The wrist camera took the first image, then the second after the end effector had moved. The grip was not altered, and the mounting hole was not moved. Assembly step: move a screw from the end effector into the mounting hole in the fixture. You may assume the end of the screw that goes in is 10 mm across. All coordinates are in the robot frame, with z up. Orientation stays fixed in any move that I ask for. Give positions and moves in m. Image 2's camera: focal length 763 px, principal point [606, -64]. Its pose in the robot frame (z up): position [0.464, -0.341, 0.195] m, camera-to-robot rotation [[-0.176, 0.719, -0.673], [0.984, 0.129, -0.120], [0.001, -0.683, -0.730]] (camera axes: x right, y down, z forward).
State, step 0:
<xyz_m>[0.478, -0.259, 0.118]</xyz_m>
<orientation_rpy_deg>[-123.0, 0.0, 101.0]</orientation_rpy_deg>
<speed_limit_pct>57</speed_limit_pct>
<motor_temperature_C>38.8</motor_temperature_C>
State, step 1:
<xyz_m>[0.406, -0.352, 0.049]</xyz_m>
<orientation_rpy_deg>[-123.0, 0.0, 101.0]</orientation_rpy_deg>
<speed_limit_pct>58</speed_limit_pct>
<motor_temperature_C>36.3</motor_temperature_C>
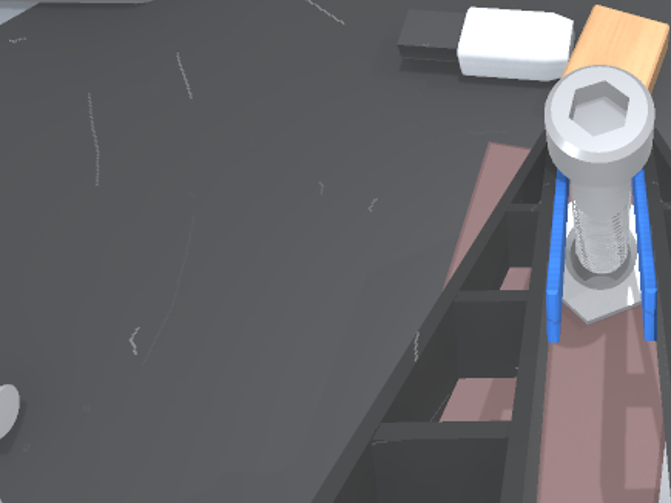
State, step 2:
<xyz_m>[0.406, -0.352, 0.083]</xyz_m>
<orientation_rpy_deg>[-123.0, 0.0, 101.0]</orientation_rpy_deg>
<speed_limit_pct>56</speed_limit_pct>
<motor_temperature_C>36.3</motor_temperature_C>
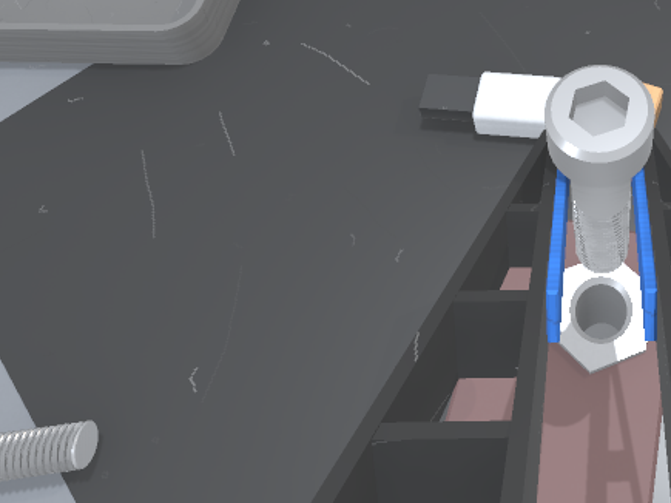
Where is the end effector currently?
[0.406, -0.352, 0.083]
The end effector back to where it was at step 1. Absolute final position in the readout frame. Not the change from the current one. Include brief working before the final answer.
Now at [0.406, -0.352, 0.083]
Move by [0.000, 0.000, -0.034]
x: 0.406 + 0.000 = 0.406
y: -0.352 + 0.000 = -0.352
z: 0.083 - 0.034 = 0.049
Answer: [0.406, -0.352, 0.049]
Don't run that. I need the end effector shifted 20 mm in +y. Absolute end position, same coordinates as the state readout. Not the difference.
[0.406, -0.332, 0.083]
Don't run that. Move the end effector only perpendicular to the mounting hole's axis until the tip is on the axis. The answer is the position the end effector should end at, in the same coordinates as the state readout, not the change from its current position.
[0.406, -0.352, 0.083]
